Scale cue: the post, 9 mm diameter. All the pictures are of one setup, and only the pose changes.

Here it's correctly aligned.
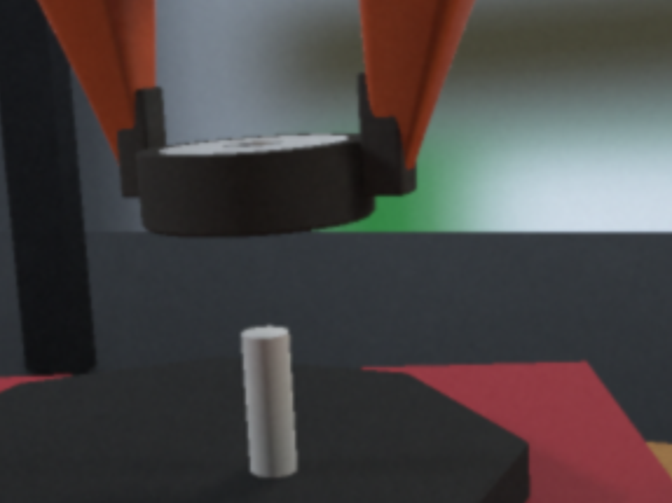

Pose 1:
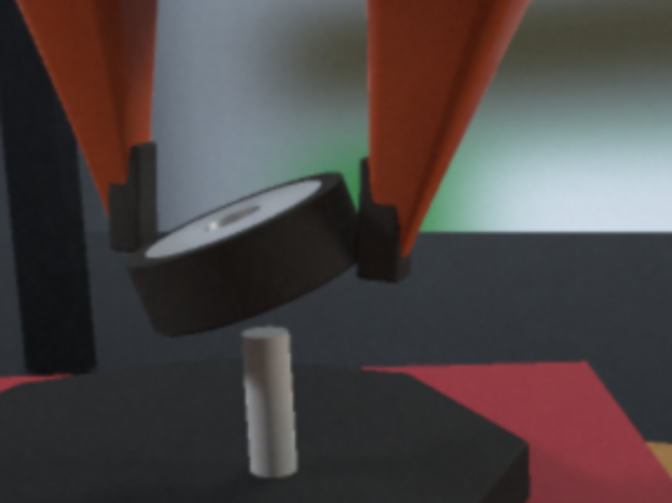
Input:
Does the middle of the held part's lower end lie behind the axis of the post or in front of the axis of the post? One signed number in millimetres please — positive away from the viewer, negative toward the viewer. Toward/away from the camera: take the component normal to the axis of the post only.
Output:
-1.7
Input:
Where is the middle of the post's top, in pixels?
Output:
(264, 332)
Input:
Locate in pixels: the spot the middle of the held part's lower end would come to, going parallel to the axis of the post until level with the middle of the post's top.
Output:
(263, 334)
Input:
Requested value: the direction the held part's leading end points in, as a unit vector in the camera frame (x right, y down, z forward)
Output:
[0.39, 0.91, 0.14]

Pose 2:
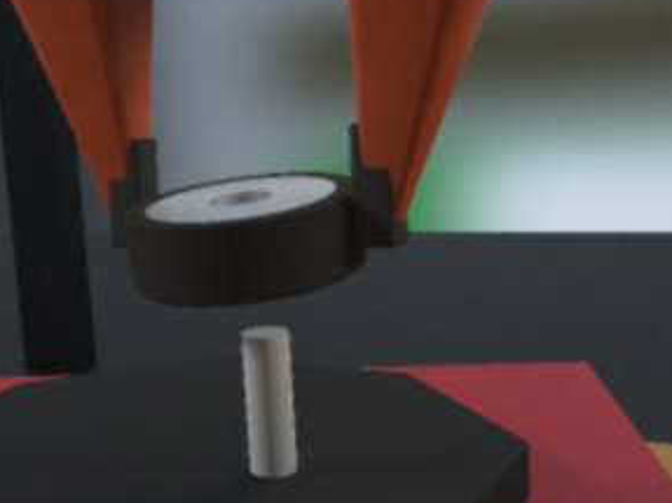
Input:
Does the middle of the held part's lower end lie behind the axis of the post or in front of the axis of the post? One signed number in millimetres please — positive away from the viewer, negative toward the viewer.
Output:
-3.4
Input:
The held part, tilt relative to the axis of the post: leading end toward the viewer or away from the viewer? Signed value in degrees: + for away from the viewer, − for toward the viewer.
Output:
4
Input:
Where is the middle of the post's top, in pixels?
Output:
(264, 332)
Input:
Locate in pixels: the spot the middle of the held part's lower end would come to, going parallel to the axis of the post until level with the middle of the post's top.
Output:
(254, 337)
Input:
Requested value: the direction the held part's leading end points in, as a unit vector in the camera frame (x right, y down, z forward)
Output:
[0.15, 0.96, 0.23]

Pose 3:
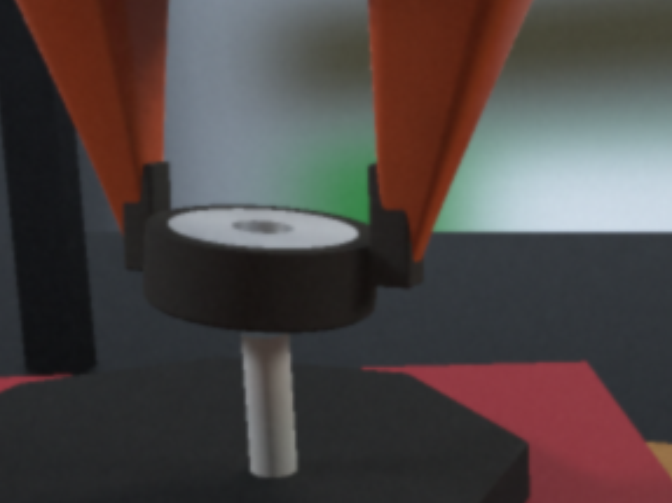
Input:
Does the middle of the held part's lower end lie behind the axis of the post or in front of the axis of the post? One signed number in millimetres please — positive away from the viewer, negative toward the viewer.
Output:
-1.7
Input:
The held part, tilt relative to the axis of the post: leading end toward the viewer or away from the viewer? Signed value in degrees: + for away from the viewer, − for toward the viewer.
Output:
3
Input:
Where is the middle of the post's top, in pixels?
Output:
(264, 332)
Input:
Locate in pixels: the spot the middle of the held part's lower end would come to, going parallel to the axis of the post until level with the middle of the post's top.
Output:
(260, 334)
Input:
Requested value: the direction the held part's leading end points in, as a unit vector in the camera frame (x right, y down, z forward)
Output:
[-0.03, 0.97, 0.23]

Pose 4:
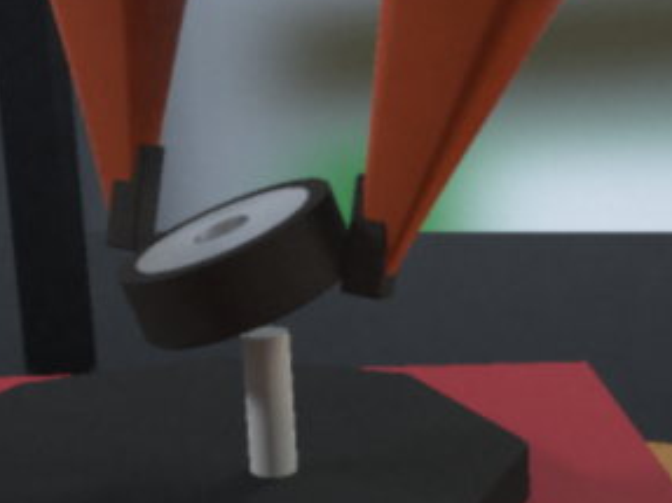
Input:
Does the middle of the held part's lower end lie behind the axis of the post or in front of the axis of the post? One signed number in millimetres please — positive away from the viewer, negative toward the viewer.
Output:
0.8
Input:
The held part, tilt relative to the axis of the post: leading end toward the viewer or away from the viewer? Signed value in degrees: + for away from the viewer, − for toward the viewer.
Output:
6
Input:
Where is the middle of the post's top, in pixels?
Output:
(264, 332)
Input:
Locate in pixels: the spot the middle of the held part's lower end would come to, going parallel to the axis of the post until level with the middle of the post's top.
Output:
(253, 332)
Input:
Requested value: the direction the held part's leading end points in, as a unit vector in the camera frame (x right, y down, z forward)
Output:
[0.41, 0.89, 0.21]
